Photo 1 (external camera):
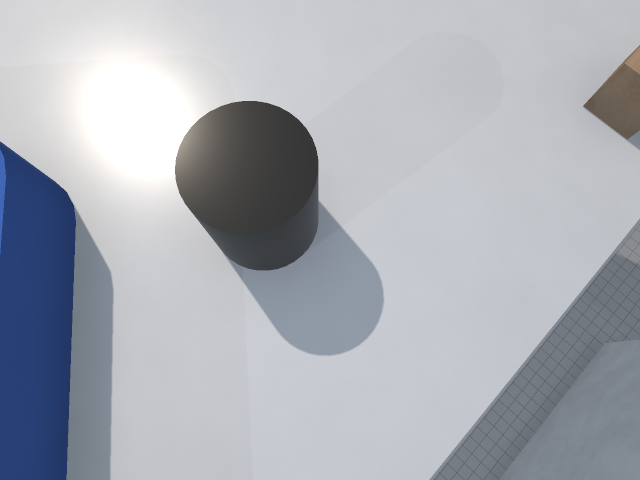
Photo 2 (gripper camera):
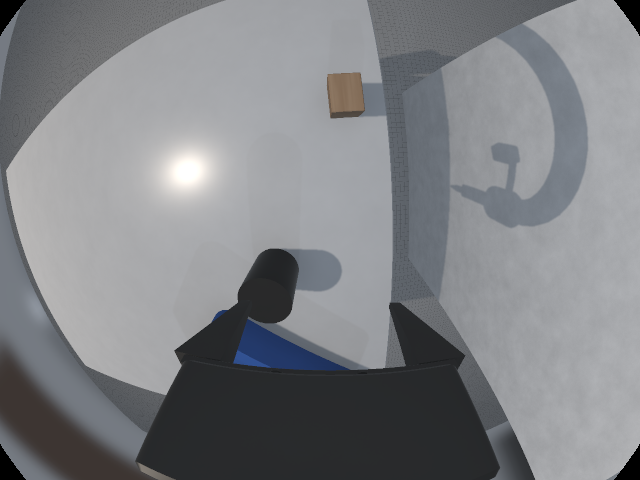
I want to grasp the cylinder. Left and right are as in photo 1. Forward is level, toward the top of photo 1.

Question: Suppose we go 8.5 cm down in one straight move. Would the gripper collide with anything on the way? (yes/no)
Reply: no
